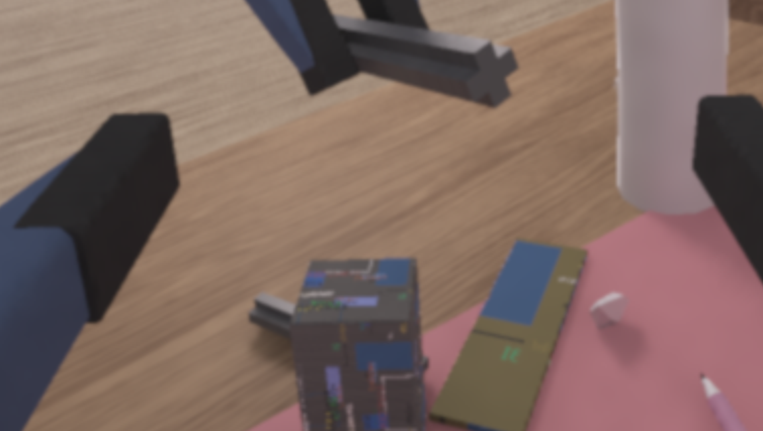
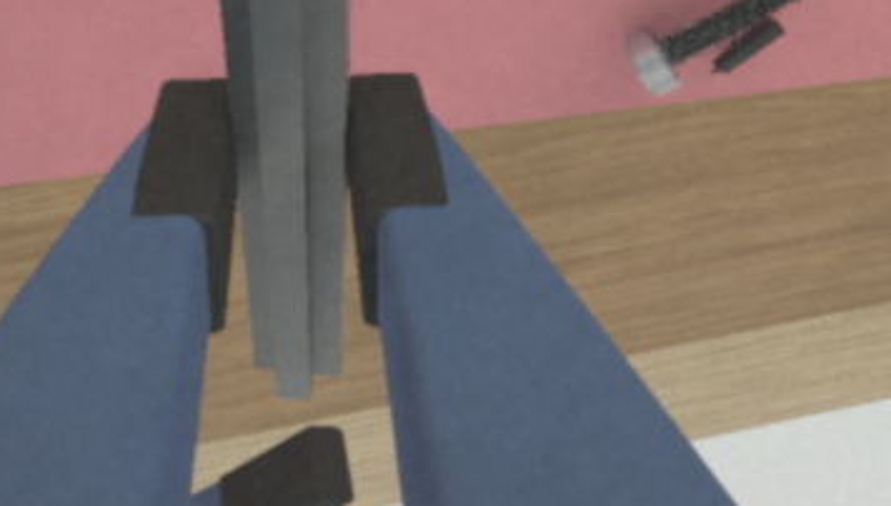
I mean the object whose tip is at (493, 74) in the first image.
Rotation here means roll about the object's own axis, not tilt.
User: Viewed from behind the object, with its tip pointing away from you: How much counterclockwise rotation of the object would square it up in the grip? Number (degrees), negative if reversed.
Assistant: 9

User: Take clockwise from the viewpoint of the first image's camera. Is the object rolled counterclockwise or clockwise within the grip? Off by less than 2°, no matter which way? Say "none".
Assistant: counterclockwise

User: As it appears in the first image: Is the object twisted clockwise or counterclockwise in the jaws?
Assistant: counterclockwise
